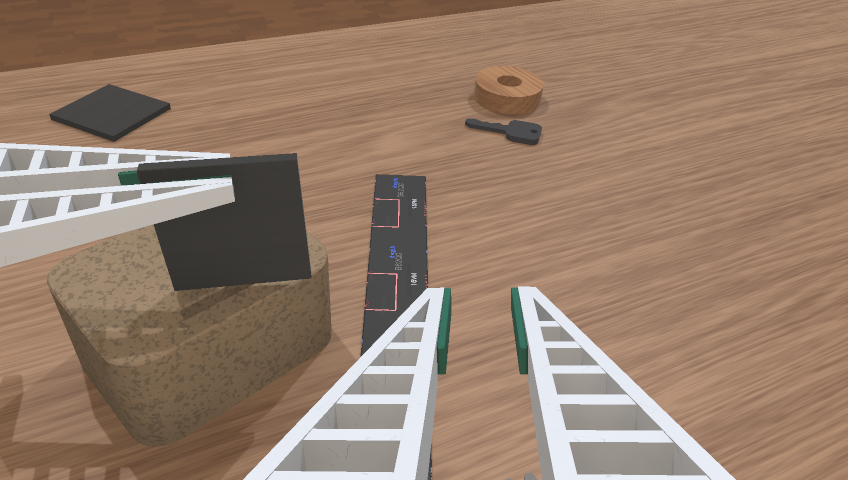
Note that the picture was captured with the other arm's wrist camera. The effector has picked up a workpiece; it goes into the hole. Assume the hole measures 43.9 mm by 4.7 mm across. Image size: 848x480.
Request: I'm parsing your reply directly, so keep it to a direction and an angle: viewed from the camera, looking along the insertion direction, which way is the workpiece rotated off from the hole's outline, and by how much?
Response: clockwise 35°
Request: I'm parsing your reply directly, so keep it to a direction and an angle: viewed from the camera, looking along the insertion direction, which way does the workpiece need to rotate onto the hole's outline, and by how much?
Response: counterclockwise 35°
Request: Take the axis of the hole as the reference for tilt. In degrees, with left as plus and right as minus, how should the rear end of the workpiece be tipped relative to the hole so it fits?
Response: -2°
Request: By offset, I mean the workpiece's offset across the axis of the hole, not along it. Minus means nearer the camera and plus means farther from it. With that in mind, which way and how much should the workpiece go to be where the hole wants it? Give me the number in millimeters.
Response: +2.4 mm
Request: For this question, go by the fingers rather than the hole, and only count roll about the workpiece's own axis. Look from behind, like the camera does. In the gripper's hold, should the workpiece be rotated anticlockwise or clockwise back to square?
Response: It should be rotated anticlockwise by 6 degrees.
